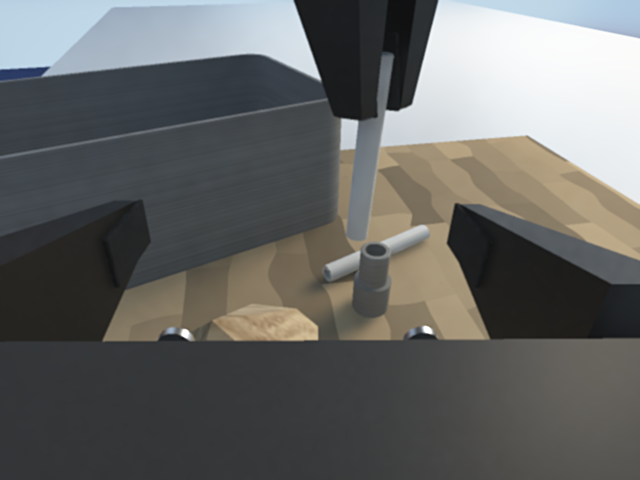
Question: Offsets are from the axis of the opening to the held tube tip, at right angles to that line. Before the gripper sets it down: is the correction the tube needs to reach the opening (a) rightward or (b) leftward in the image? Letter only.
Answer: a
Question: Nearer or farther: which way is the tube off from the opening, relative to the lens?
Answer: Nearer
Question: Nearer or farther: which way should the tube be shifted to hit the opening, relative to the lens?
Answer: Farther
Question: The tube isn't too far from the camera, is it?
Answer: No, it isn't.
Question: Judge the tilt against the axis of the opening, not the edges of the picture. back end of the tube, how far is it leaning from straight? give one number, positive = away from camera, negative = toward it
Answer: +3°
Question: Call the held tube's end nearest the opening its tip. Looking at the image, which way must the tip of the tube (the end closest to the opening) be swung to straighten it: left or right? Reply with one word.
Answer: right
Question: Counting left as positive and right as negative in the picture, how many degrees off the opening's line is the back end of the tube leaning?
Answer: -3°
